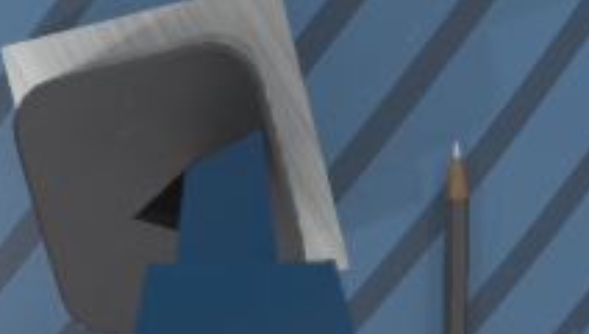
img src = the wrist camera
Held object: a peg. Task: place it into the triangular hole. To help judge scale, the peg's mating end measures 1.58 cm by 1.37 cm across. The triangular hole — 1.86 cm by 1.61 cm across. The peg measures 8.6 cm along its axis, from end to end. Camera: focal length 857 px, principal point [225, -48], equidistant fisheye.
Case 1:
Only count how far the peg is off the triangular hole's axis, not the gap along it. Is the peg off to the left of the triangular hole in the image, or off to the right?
It's off to the right.
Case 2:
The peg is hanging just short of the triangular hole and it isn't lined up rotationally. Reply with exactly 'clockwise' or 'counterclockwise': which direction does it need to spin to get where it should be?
counterclockwise
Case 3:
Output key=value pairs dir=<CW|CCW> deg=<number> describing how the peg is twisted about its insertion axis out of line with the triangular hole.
dir=CW deg=14
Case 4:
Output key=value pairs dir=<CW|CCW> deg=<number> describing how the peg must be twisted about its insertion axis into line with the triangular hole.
dir=CCW deg=14
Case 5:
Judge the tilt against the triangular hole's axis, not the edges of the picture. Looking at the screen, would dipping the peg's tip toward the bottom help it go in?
Yes
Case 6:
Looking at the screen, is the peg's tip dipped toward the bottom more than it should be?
No
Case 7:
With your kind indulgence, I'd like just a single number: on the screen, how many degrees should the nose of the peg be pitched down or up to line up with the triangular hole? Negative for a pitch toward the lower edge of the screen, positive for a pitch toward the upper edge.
-8°
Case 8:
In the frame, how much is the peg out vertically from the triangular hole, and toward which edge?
9 mm, toward the top edge
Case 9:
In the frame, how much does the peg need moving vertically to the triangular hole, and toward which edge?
9 mm, toward the bottom edge
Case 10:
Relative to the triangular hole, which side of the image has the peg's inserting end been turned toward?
Left
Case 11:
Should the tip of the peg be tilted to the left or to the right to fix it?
The tip should be tilted to the right.
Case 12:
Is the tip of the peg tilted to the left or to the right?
The tip is tilted to the left.
